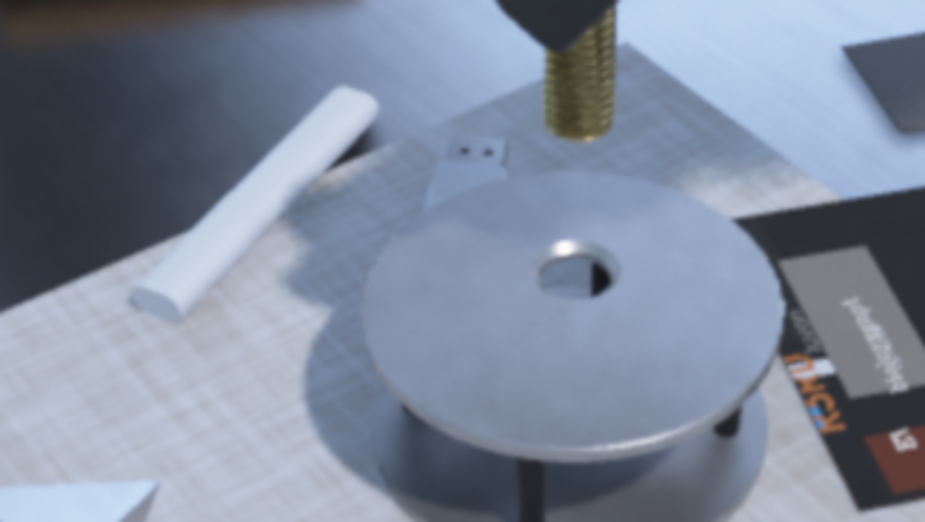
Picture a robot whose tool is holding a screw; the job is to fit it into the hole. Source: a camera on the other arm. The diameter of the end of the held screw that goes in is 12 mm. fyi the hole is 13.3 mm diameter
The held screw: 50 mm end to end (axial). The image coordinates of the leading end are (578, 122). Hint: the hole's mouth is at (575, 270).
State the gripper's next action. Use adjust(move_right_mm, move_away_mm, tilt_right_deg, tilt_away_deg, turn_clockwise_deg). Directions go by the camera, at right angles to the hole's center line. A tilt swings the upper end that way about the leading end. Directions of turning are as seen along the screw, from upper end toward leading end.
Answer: adjust(-0.1, -0.2, 0, 0, 0)
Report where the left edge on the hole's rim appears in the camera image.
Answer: (538, 269)
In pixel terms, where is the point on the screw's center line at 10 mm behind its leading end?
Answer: (579, 71)
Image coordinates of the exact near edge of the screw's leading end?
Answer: (578, 143)
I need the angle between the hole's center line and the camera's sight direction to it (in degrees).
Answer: 50
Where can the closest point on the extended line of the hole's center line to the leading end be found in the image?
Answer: (578, 123)
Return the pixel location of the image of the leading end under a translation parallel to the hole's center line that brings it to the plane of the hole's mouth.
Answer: (576, 269)
